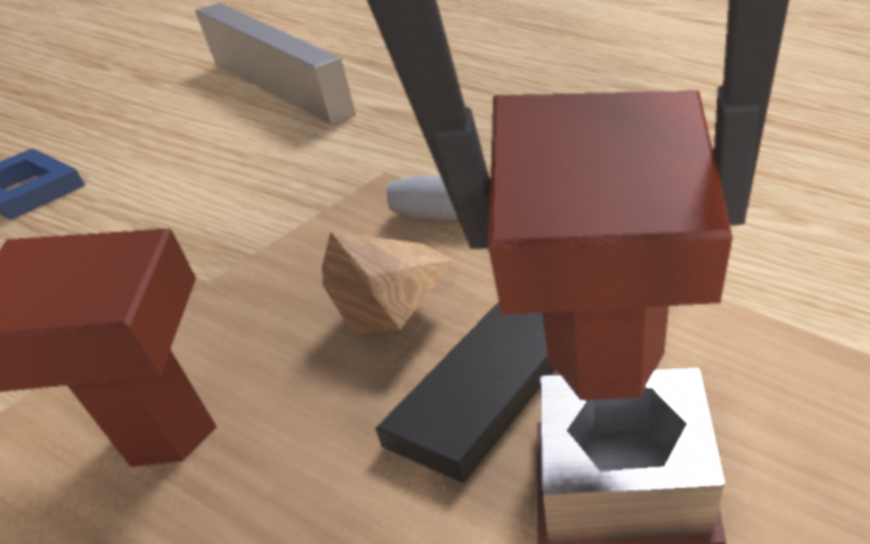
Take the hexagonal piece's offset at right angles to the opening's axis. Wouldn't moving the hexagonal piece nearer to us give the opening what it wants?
Yes
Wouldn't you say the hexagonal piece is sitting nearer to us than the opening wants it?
No
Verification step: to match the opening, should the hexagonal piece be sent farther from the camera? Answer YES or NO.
NO
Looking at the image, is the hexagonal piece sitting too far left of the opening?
Yes
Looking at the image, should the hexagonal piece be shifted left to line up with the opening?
No
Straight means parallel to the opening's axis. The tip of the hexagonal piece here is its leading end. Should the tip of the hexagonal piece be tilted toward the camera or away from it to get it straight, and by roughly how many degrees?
Toward the camera, 9.5°
